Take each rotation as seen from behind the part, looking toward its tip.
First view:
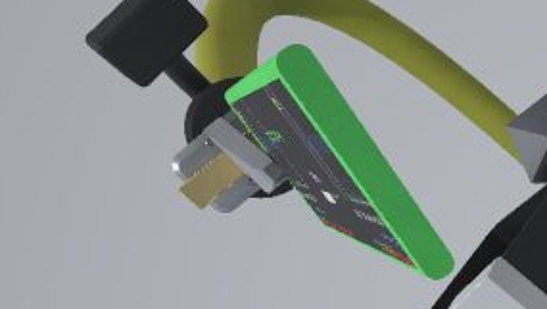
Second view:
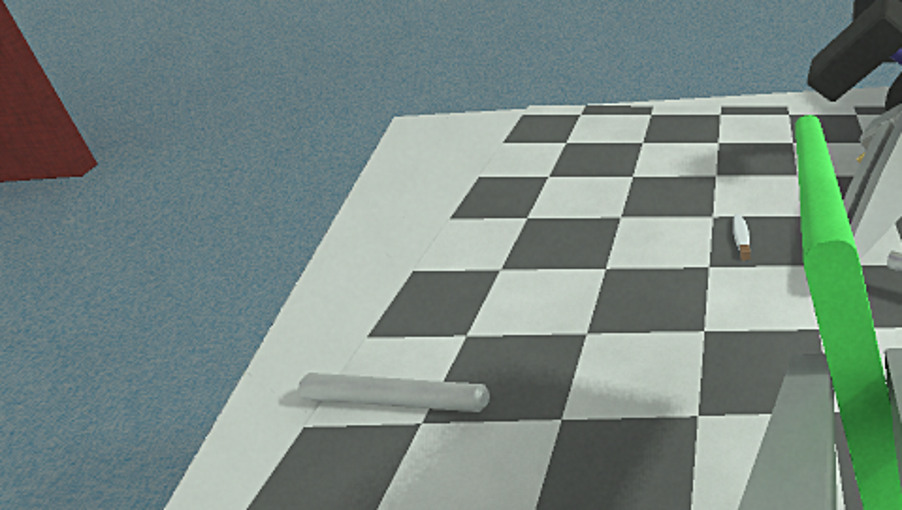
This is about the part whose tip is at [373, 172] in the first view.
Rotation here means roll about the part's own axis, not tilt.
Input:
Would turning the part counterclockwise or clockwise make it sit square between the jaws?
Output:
clockwise
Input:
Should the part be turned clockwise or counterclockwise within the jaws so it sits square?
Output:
clockwise
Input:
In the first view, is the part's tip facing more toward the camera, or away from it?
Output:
toward
